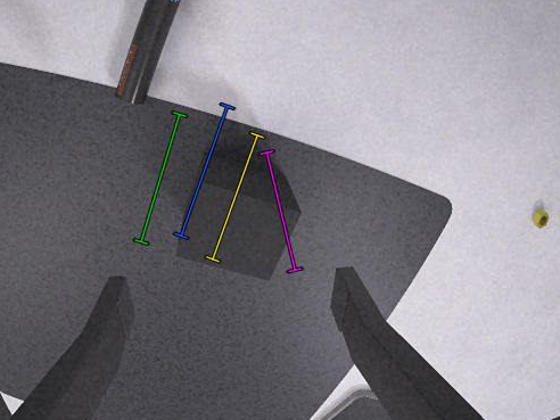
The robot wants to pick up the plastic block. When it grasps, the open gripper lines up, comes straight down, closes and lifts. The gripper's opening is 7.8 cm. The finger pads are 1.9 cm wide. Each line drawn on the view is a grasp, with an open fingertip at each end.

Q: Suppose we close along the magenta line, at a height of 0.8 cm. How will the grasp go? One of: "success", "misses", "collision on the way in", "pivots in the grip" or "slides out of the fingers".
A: slides out of the fingers
